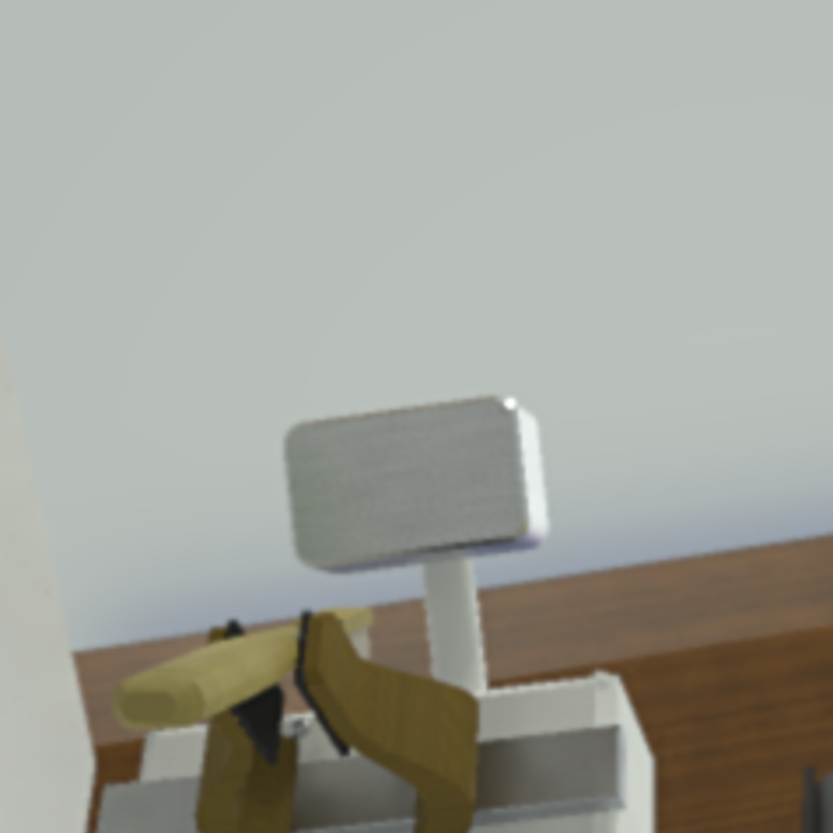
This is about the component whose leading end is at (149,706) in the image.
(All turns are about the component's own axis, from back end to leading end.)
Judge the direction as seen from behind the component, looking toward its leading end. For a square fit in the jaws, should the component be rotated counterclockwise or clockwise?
Clockwise
